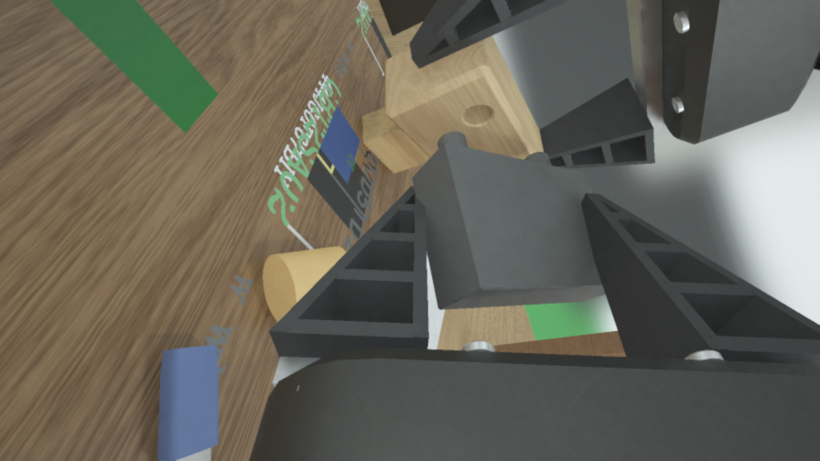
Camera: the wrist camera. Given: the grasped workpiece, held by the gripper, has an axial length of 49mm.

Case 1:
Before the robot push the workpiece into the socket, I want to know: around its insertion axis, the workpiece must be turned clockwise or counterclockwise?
Clockwise
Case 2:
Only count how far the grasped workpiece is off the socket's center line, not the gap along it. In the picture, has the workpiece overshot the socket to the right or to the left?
It has overshot to the left.
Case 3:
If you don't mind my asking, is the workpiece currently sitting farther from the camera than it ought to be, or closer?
closer
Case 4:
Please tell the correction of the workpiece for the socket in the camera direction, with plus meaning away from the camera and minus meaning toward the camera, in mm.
+5.9 mm
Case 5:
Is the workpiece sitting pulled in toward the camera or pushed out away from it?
Pulled in toward the camera, 5.9 mm.
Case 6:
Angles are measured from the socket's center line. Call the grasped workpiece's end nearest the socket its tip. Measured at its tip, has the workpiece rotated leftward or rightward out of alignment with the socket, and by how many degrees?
Leftward, 8°
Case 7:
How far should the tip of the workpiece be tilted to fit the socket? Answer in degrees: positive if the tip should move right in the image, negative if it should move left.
+8°
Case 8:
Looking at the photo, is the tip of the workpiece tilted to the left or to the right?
To the left.
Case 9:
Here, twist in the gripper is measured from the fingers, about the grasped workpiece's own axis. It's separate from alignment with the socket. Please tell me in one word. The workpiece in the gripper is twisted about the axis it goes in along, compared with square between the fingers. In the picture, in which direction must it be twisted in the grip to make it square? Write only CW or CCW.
CCW
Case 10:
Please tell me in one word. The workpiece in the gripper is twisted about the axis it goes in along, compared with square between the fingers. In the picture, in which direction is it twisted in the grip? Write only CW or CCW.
CW
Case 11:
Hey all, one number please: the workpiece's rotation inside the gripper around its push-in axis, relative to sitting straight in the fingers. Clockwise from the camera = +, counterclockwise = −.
28°
